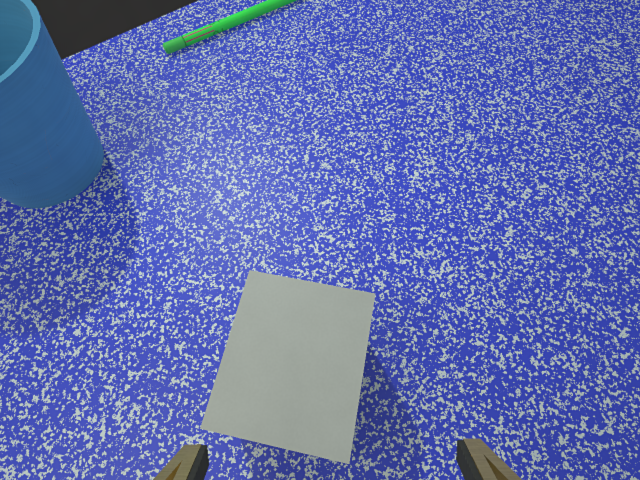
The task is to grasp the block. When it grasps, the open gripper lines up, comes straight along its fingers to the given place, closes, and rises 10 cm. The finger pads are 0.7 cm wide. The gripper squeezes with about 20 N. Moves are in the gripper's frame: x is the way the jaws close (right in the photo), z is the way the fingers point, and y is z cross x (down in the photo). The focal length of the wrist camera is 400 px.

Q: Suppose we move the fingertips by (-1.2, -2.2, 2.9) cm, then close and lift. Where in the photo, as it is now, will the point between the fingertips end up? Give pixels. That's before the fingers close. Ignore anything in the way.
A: (293, 336)

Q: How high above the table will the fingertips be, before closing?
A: 4.5 cm

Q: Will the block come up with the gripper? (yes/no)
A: yes

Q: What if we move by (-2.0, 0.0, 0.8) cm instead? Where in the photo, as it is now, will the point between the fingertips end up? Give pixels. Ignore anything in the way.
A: (268, 433)
